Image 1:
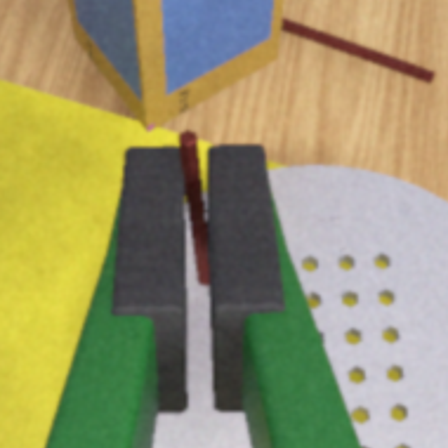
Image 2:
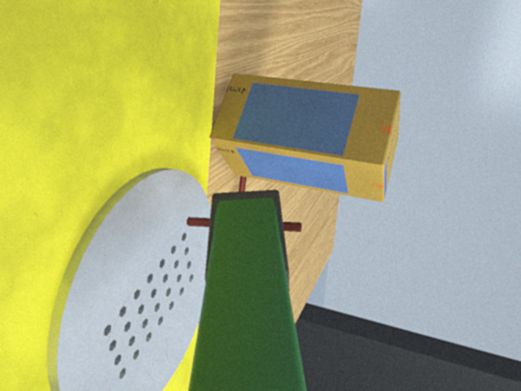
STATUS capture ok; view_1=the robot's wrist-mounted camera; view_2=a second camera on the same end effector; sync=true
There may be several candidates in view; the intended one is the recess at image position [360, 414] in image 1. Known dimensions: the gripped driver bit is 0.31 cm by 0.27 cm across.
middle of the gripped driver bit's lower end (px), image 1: (205, 279)
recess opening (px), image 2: (145, 323)
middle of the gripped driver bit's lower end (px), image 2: (187, 221)
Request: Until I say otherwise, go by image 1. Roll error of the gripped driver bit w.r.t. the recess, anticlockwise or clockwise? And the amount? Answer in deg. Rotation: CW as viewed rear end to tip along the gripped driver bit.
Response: Can't tell exactly from this view: probably between 11 degrees clockwise and 20 degrees anticlockwise. I'd look again from closer, or from another side.
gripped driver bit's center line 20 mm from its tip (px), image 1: (196, 209)
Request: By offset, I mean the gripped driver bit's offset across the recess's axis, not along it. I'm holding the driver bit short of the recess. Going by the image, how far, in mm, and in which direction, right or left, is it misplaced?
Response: 31 mm, left
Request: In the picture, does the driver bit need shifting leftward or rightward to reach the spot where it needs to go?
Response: It needs shifting rightward.
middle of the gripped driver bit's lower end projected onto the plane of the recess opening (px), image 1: (205, 293)
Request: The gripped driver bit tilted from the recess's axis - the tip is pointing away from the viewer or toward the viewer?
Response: toward
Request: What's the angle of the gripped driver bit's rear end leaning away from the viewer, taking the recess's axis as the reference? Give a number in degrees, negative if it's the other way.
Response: 8
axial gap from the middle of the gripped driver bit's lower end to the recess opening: 6 mm
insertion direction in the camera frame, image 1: [-0.01, 0.52, 0.85]
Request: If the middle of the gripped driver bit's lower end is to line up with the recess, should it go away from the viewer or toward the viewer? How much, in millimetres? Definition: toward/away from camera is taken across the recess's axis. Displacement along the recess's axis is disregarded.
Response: 16 mm toward
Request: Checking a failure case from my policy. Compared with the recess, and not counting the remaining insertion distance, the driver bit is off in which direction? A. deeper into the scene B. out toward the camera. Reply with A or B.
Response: A
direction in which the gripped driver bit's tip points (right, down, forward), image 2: [-0.97, -0.03, 0.24]
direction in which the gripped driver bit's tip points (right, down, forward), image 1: [0.06, 0.66, 0.75]
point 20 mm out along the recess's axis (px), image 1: (380, 380)
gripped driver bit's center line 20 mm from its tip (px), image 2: (247, 224)
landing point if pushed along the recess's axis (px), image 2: (170, 217)
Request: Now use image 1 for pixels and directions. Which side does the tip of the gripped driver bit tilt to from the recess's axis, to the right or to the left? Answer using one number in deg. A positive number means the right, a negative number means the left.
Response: 6
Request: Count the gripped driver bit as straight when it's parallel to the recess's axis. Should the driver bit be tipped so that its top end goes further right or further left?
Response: right
